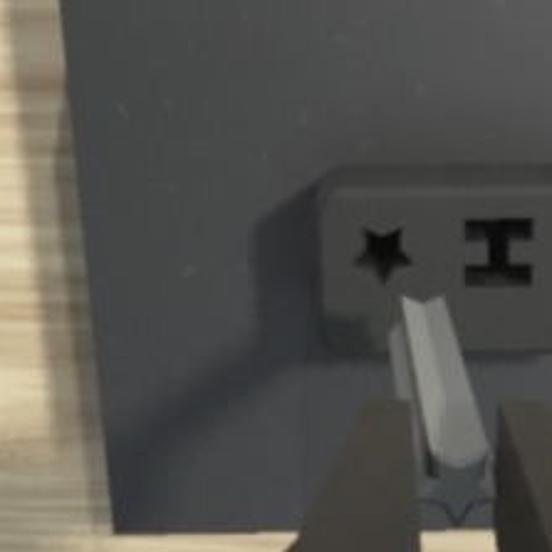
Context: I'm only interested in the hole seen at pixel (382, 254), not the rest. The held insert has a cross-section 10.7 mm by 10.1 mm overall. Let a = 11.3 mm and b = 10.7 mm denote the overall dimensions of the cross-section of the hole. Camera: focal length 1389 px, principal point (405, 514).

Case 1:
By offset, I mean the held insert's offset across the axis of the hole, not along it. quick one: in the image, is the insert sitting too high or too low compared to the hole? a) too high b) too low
b

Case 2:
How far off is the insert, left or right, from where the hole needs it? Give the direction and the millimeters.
6.3 mm right

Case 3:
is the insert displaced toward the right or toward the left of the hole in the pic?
toward the right

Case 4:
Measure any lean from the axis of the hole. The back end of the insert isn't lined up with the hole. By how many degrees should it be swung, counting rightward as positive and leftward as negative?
-2.1°

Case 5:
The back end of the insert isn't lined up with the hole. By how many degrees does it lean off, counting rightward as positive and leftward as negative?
+2.1°

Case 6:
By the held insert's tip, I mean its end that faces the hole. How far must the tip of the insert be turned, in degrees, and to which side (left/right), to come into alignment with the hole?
2.1 degrees, right
